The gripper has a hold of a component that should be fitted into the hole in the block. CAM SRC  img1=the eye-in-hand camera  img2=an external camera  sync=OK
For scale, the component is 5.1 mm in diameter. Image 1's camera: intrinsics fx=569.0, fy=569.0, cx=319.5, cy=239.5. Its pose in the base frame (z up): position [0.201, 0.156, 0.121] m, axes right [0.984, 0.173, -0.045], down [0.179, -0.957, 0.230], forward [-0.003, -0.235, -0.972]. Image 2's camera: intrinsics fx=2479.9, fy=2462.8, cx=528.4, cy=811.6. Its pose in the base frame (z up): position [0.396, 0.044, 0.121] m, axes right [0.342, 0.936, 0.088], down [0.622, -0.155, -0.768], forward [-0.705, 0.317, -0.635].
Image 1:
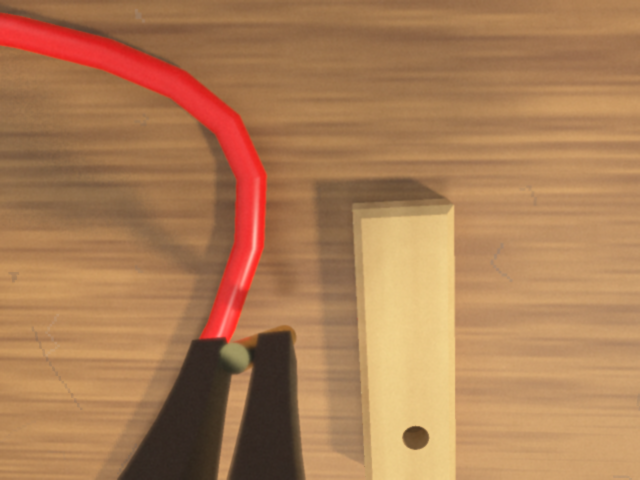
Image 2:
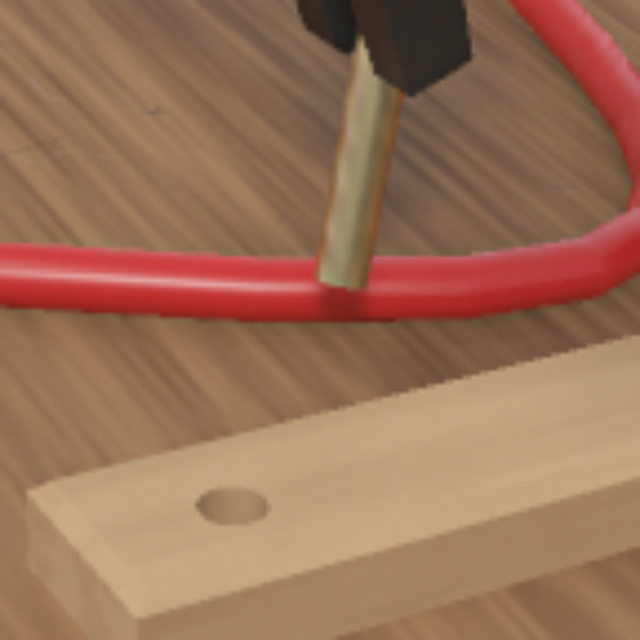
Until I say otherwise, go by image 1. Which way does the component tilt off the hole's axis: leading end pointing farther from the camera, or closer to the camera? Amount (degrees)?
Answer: 16° farther
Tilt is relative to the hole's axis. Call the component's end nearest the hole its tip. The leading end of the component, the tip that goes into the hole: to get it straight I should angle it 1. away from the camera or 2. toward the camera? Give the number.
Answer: 2
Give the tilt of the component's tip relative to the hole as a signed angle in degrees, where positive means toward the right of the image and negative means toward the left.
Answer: +11°
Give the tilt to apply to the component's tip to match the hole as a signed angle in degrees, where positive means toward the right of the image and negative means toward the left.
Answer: -11°
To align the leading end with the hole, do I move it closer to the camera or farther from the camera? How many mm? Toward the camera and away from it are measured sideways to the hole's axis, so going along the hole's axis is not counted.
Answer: 25 mm farther
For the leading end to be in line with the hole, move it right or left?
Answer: right
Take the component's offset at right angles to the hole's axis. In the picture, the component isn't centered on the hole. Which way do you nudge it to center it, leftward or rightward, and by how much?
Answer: Rightward, 27 mm
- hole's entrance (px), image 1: [415, 437]
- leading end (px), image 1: [284, 337]
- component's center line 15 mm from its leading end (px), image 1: [260, 347]
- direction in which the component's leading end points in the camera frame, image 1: [0.24, 0.04, 0.97]
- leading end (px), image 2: [340, 281]
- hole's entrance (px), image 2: [232, 506]
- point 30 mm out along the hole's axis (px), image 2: [237, 165]
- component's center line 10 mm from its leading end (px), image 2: [360, 174]
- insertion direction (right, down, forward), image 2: [-0.09, 0.77, 0.63]
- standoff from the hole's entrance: 2 mm
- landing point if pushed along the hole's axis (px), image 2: [339, 302]
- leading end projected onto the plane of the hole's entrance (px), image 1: [285, 333]
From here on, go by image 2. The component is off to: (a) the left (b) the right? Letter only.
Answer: b
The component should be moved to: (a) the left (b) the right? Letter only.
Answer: a
